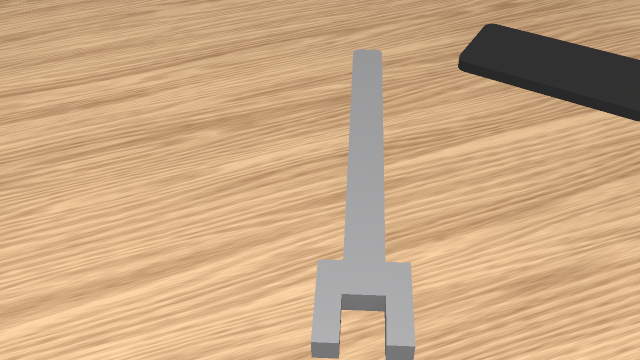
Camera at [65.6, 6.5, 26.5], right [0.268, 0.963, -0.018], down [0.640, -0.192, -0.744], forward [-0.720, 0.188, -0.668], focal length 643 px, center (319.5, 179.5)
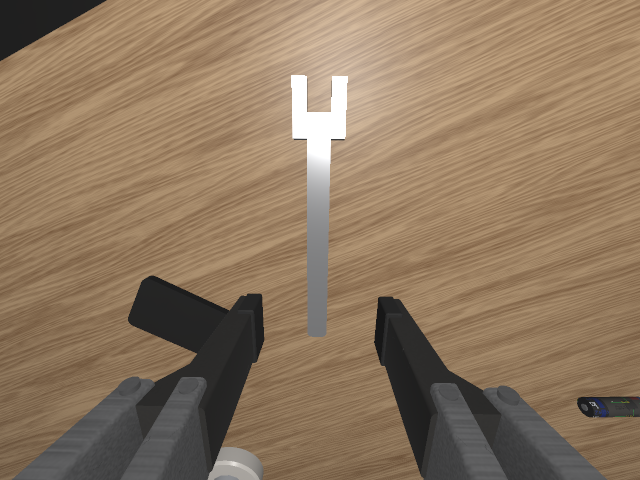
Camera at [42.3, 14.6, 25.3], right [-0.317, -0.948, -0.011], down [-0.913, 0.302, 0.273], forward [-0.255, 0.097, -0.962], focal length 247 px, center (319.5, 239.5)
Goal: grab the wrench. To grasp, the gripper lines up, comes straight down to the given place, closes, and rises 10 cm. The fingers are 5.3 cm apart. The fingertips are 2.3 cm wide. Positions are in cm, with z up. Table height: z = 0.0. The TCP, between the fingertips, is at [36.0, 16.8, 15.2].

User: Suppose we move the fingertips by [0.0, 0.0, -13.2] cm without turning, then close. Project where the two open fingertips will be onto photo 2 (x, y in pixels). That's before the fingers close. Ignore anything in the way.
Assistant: [294, 240] and [347, 241]

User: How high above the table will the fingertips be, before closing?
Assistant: 1.9 cm

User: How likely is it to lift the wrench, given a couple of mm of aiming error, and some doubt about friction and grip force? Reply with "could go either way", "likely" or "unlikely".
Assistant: unlikely
